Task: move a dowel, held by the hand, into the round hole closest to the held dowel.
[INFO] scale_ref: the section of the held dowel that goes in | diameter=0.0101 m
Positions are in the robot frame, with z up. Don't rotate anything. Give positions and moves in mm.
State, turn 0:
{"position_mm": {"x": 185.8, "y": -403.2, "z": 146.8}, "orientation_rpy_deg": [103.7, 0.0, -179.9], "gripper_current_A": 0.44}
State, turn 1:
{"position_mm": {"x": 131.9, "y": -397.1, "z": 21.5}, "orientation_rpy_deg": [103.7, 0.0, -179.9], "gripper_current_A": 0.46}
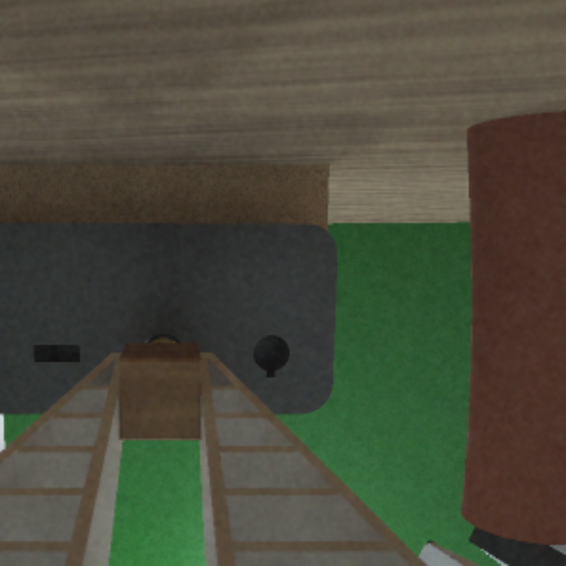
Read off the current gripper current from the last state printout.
0.46 A
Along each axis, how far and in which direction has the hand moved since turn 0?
{"x": -53.9, "y": 6.1, "z": -125.3}
